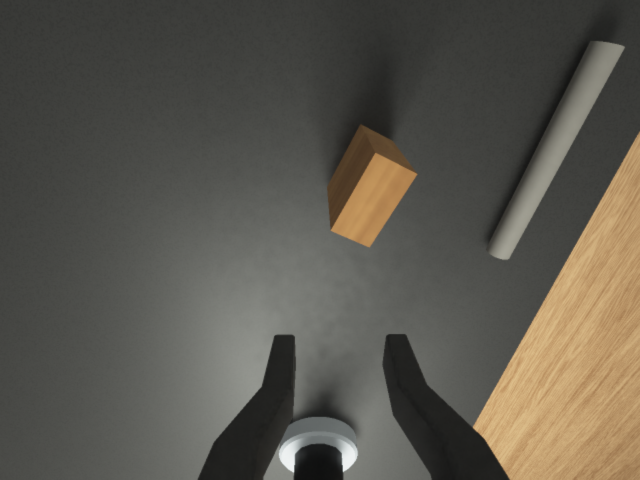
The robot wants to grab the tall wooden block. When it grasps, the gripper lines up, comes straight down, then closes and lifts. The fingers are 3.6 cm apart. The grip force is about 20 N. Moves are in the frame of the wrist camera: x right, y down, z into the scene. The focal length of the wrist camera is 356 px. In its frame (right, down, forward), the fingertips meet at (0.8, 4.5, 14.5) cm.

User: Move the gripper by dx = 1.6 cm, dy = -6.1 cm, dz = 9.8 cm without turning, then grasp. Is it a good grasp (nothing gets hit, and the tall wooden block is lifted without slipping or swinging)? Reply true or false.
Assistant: false

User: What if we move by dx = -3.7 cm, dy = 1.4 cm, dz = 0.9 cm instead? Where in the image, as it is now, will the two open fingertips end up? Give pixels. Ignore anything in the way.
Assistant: (210, 376) and (294, 375)

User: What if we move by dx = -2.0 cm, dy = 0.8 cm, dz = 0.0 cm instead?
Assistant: (247, 371) and (335, 370)
